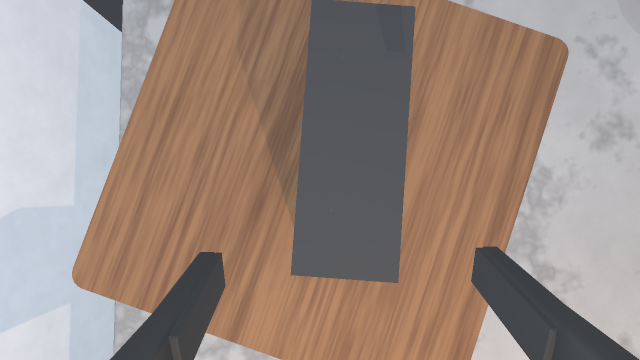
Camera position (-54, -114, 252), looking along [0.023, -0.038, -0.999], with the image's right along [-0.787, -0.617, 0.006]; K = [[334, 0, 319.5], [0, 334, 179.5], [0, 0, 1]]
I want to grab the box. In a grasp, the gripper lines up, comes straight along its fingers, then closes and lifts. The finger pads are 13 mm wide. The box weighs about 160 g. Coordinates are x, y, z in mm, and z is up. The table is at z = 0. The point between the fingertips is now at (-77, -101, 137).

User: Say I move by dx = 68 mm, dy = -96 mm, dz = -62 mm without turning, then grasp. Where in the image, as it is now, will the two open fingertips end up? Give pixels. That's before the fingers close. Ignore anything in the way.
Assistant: (268, 23) and (425, 21)

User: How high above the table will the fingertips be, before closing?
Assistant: 75 mm

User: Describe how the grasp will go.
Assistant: It's held firmly, and lifts cleanly.

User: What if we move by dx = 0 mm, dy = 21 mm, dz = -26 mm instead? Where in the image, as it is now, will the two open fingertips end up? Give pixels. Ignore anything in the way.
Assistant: (210, 294) and (413, 290)

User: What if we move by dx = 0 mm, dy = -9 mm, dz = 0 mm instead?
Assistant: (240, 247) and (489, 243)

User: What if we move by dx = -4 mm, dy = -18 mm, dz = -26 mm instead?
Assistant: (275, 228) and (477, 224)
